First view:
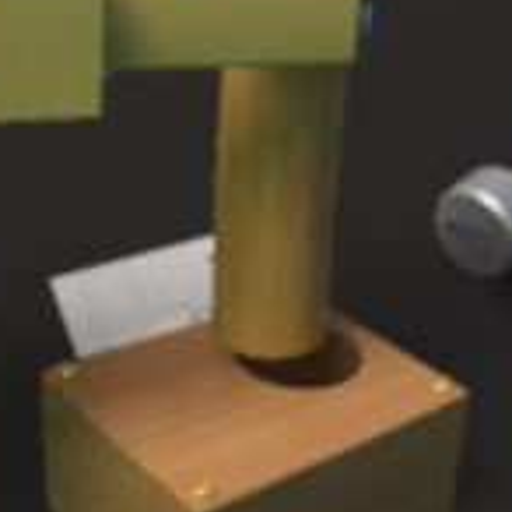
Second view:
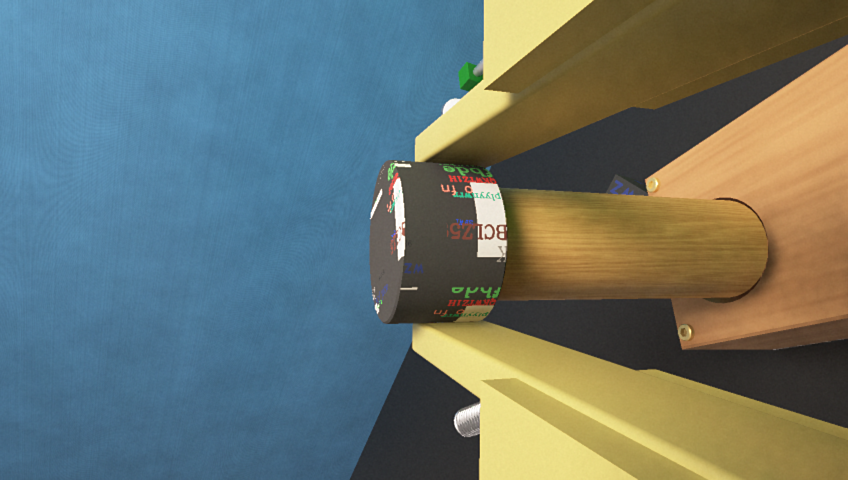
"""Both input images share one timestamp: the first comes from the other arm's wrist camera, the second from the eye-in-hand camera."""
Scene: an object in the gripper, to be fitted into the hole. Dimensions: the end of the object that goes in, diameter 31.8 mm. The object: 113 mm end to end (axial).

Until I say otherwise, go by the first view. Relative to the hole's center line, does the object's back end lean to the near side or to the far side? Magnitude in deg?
2 deg to the far side

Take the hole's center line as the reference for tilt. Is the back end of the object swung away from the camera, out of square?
Yes

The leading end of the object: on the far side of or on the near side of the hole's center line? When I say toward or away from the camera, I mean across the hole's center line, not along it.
near side

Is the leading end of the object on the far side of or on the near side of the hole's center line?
near side

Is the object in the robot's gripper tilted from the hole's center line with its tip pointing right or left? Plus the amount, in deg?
1 deg right
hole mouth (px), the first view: [298, 354]
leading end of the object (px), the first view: [267, 330]
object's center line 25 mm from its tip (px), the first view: [272, 246]
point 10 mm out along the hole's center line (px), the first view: [300, 323]
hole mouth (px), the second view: [718, 250]
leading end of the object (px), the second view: [721, 248]
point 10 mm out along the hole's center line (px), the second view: [695, 248]
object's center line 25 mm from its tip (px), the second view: [658, 247]
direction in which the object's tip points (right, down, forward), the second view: [0.96, 0.02, 0.28]
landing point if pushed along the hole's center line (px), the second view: [743, 250]
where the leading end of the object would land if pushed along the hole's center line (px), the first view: [265, 358]
